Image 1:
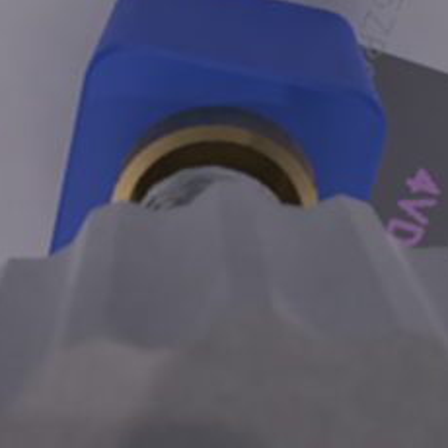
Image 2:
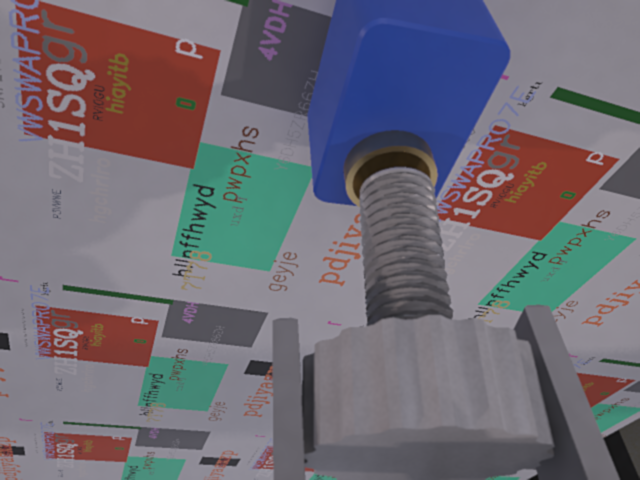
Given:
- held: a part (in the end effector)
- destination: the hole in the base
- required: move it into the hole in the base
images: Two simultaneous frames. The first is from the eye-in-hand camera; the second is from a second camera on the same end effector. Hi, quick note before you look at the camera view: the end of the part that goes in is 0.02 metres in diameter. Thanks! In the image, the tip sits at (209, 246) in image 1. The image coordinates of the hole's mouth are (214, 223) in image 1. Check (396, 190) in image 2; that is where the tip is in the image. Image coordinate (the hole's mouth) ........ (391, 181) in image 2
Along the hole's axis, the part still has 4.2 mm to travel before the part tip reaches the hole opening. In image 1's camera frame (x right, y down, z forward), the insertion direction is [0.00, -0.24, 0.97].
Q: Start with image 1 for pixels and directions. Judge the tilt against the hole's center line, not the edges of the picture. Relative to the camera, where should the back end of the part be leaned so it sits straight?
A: Away from the camera

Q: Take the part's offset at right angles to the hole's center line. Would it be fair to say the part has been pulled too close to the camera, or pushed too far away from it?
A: pushed

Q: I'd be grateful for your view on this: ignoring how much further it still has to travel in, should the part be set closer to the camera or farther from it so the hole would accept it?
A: closer

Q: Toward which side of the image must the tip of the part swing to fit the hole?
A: Right

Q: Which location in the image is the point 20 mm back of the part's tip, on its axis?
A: (216, 326)

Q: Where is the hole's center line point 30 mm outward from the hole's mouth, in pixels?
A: (206, 377)

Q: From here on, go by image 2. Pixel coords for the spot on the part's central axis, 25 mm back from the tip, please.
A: (404, 271)

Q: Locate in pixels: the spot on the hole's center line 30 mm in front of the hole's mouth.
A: (410, 269)

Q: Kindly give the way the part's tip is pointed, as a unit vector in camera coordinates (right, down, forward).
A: [0.00, -0.82, 0.57]

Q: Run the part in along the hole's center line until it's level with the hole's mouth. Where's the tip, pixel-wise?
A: (393, 179)

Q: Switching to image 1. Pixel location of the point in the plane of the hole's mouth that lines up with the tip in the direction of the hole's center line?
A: (210, 229)

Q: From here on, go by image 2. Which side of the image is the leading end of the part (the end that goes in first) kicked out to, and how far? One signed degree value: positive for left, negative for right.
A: -5°

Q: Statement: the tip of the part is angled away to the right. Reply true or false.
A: true
